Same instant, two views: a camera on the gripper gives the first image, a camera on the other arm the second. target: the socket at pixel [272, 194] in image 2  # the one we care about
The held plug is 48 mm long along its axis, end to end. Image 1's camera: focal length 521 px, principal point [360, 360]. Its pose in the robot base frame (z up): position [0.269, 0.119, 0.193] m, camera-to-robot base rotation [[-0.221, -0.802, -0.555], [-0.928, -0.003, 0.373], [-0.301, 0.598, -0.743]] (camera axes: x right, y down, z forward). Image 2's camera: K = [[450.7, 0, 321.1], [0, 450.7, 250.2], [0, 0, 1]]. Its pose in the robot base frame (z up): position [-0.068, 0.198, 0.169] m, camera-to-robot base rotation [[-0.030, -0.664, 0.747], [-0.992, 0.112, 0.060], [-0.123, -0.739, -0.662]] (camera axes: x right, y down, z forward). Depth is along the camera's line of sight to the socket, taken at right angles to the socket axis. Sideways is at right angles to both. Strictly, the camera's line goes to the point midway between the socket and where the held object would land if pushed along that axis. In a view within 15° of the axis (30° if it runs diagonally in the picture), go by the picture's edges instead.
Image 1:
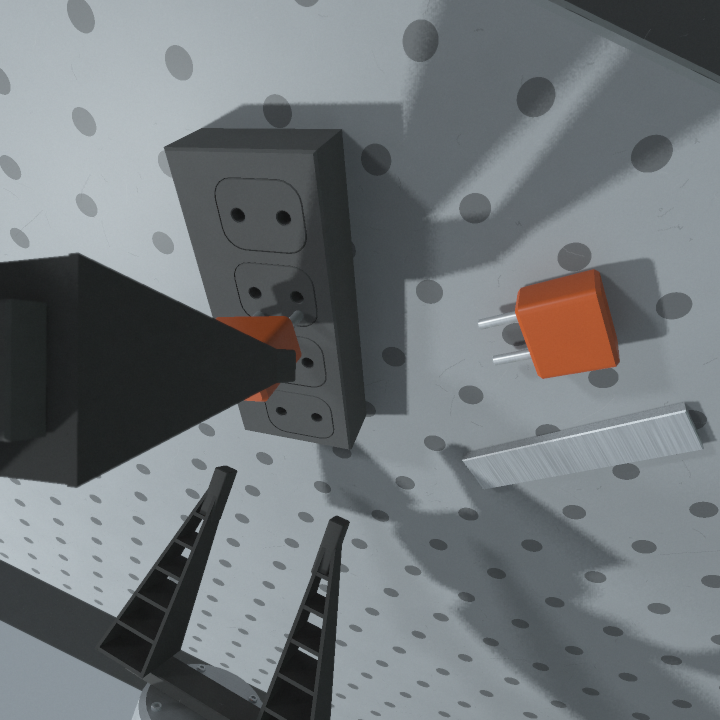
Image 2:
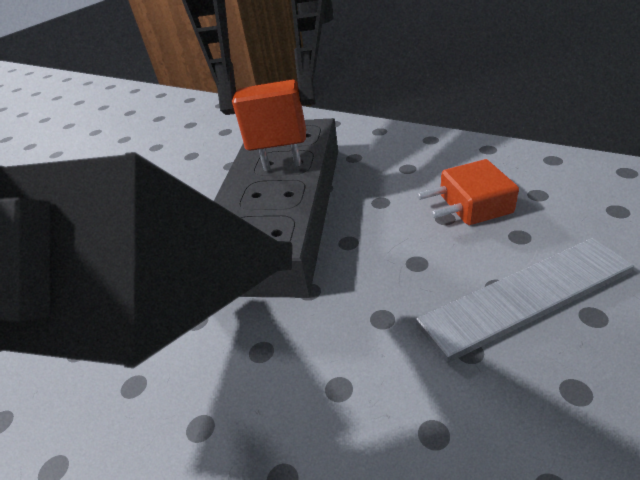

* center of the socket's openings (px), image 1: [288, 360]
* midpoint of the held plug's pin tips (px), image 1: [279, 314]
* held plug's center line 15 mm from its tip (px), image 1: [262, 332]
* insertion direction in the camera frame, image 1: [0.30, -0.60, 0.74]
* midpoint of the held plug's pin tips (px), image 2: [282, 167]
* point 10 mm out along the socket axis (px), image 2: [269, 179]
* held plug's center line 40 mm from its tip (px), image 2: [268, 103]
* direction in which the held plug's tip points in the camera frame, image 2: [0.15, 0.77, 0.61]
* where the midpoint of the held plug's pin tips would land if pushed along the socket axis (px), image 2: [283, 169]
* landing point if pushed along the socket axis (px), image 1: [281, 312]
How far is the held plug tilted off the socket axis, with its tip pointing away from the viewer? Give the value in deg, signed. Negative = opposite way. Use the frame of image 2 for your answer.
-4
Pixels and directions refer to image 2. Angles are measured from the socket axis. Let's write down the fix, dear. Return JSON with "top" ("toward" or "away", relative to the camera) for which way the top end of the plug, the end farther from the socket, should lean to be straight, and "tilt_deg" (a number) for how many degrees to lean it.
{"top": "toward", "tilt_deg": 4}
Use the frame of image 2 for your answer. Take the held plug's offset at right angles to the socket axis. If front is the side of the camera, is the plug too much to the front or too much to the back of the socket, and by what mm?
Too much to the back, 24.0 mm.
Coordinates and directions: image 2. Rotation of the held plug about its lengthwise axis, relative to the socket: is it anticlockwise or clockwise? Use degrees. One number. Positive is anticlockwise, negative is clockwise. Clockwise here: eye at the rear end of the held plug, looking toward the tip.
9
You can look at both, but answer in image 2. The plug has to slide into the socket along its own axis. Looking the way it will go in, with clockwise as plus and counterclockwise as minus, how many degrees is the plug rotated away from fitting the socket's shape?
-9°
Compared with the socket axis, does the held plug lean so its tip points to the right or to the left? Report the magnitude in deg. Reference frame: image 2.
right, 1 degree
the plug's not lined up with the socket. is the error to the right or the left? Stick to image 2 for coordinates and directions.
to the right
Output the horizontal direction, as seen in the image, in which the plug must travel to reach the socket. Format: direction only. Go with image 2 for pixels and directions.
left
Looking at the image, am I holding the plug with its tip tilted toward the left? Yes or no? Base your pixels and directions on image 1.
No
